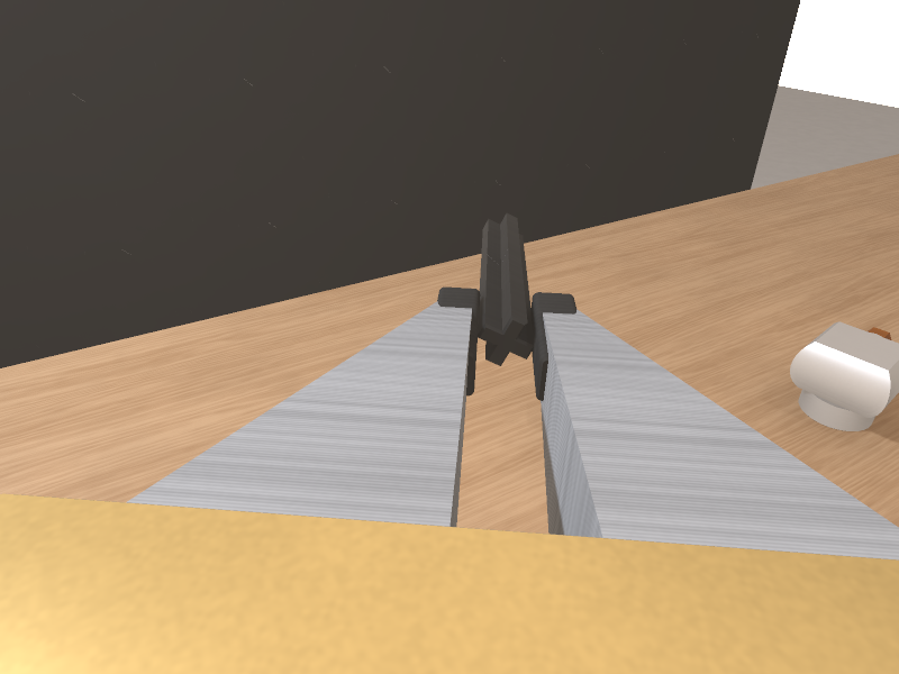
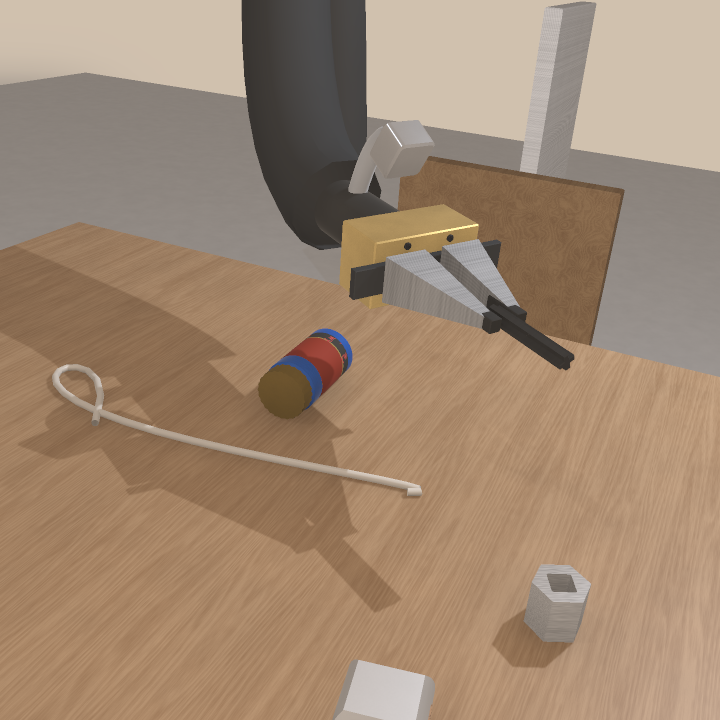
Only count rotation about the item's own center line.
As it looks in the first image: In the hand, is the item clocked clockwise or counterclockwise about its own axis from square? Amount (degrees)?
Clockwise, 24°

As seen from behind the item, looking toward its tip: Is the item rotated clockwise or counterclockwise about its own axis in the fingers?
Clockwise

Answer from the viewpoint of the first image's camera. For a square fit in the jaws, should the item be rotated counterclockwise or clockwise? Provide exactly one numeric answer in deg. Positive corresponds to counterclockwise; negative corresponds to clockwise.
24
